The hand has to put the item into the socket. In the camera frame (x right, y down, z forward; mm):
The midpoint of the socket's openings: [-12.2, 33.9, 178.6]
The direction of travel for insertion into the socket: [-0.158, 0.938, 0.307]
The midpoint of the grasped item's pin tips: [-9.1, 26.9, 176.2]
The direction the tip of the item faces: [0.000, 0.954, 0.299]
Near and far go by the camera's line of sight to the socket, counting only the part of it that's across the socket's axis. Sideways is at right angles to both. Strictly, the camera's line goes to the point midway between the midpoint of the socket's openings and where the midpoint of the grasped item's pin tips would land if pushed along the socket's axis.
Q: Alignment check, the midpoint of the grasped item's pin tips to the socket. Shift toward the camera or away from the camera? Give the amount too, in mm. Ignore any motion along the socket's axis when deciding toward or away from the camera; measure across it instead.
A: 0 mm
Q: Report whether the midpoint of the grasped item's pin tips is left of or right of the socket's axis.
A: Right
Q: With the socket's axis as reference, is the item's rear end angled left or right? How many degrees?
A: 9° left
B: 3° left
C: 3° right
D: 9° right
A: A
